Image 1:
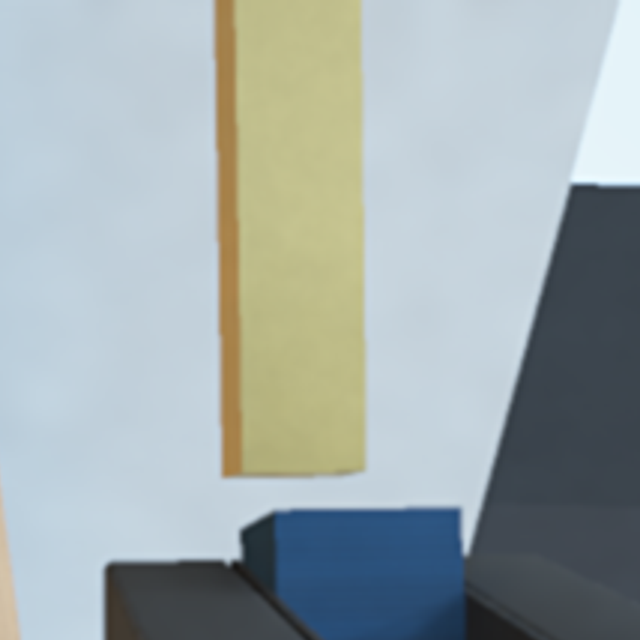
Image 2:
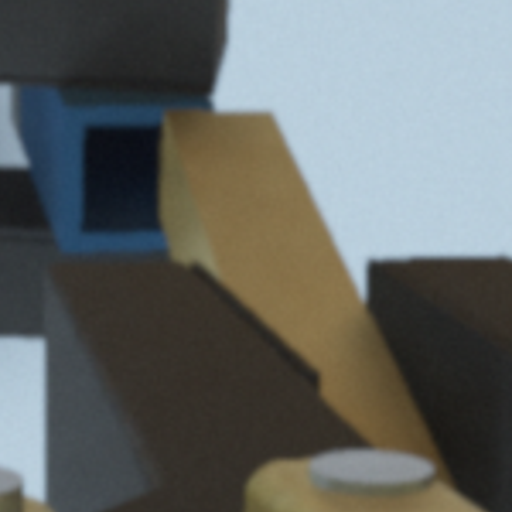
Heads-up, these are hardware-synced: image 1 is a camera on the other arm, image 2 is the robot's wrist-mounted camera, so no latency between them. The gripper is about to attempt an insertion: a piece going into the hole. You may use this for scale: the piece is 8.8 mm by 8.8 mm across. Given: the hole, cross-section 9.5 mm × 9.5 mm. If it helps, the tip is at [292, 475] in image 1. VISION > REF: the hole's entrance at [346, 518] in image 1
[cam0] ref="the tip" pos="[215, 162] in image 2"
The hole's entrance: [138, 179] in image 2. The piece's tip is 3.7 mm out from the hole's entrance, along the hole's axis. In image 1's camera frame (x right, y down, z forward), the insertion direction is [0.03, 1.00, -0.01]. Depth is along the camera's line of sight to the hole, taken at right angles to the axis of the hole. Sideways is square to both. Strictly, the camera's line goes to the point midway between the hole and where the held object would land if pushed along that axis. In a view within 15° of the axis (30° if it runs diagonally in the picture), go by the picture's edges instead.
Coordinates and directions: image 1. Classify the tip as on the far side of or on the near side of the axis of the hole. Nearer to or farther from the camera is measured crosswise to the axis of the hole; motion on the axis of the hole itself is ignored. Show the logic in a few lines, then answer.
Image 1: tip at [292, 475], hole at [346, 518]
Image 2: tip at [215, 162], hole at [138, 179]
Let g be the gap along the axis, d the offset away from image 1's camera, and s the offset to the right in image 1
s ≈ -3.7 mm
In image 1 it looks 3.2 mm out along the axis: 0.99 g - 0.1 d = 3.2
In image 2 it looks 6.2 mm across the axis (right is positive): 0.76 d - 0.65 s = 6.2
Solving: g = 3.7 mm, d = 5.0 mm
Answer: far side
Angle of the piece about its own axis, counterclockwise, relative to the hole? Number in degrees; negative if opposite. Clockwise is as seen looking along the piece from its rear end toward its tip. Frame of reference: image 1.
-1
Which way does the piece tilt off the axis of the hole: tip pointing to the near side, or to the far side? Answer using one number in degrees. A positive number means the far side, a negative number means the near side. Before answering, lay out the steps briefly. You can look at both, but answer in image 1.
Tip at [292, 475]
30 mm back along its center line: [286, 46]
If it were straight, that would be at [280, 56]
The difference has a component of 10.9 px to the near side
At about 4.69 px/mm, that's 10.9 / 4.69 = 2.3 mm
Its rear end leans asin(2.3 / 30) = 4° that way, so its tip points to the far side
Answer: 4
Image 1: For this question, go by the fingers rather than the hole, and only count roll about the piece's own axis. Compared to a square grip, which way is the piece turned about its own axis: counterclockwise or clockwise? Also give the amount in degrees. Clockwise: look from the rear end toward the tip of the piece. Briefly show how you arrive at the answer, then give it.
Across its tip, its midline runs from [231, 476] to [352, 474]
Square in the fingers, that would run from [231, 476] to [352, 474]
So it's rolled about 0°
Answer: 0 degrees
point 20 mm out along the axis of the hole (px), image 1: [338, 227]
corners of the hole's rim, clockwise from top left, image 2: [83, 125], [196, 122], [191, 231], [80, 234]
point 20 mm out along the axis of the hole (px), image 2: [180, 261]
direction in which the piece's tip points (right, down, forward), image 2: [-0.06, -0.42, 0.90]
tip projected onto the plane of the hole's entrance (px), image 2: [206, 148]
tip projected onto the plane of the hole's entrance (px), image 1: [293, 527]
